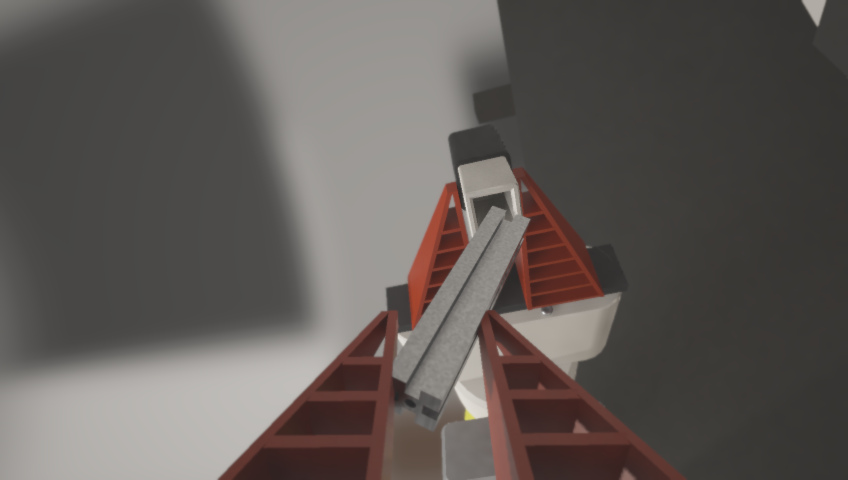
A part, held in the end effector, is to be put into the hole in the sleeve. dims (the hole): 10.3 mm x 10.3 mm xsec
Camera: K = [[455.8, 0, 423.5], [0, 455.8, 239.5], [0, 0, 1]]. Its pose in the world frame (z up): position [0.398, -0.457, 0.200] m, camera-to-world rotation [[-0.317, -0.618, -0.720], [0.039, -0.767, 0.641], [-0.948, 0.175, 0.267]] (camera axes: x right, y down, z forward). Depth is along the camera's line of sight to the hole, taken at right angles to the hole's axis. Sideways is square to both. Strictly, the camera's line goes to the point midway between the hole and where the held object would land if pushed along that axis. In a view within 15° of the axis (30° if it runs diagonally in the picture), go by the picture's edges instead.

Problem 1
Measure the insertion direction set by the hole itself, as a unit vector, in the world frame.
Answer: [-0.32, 0.94, 0.15]
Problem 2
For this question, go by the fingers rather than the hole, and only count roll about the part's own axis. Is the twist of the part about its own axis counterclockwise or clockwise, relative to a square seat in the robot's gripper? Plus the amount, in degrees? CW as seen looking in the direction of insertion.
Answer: clockwise, 7.6 degrees
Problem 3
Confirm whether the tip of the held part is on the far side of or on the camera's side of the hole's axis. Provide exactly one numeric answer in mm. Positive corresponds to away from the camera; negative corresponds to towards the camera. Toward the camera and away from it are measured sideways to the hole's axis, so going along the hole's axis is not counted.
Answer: 1.2
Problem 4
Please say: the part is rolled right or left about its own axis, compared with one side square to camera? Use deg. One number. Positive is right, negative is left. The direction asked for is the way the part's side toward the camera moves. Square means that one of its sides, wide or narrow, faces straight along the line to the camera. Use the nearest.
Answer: -10.0
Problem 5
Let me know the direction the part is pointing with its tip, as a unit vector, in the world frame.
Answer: [-0.33, 0.90, -0.29]
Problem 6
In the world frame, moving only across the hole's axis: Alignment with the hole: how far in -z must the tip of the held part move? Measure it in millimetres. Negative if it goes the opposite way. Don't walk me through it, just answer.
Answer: -1.7
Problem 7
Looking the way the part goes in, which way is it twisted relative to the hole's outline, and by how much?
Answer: Clockwise, 21.9°
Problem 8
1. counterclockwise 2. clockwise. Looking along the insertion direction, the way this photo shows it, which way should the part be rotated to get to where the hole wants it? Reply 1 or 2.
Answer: 1
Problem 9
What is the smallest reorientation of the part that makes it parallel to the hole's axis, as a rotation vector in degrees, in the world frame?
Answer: [24, 8, -1]
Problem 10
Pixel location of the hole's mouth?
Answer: [494, 212]
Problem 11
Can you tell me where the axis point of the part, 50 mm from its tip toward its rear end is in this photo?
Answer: [426, 374]
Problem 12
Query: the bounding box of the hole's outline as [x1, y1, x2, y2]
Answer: [472, 191, 516, 232]
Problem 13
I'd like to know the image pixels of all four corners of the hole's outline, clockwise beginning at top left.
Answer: [472, 199], [511, 191], [516, 225], [479, 232]
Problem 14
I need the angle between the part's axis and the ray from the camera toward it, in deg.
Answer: 36.0 degrees
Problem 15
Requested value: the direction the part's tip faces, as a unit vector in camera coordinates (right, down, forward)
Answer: [0.42, -0.54, 0.73]
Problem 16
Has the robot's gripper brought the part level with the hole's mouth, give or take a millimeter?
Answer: no
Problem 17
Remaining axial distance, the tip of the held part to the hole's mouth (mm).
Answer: 7.8 mm
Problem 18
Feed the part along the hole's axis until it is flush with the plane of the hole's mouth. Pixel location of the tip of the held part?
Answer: [501, 214]
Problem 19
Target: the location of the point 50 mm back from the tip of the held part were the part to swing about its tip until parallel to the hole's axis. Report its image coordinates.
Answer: [557, 373]
